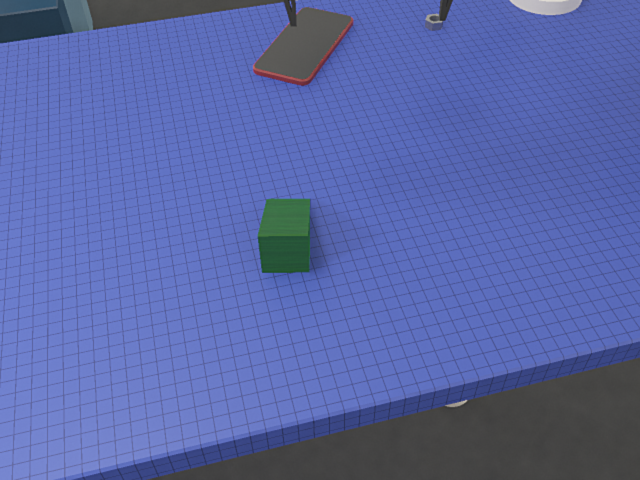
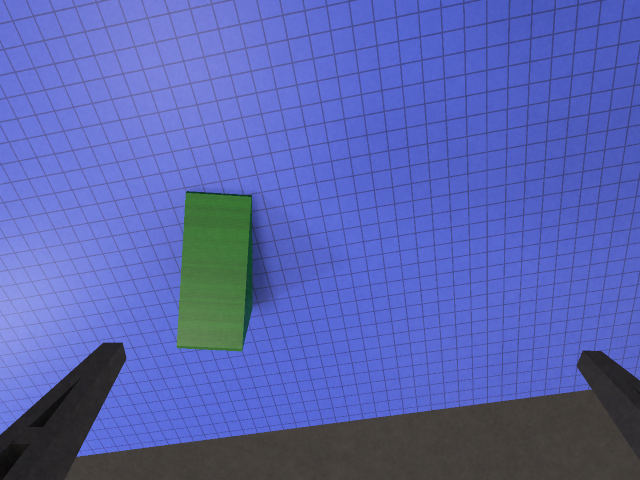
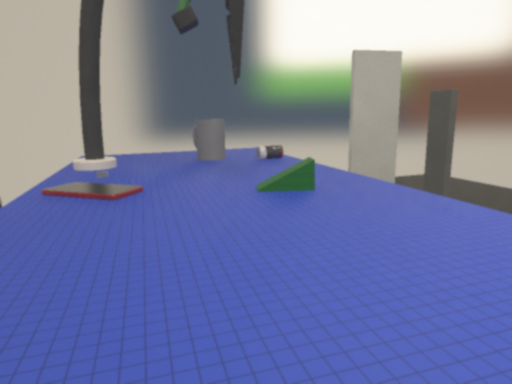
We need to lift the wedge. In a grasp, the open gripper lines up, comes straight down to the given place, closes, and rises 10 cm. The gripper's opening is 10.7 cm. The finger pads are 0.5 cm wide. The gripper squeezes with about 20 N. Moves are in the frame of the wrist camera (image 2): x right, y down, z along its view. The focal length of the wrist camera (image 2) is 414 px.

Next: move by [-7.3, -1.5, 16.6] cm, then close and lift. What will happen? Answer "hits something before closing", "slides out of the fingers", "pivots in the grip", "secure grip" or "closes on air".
secure grip
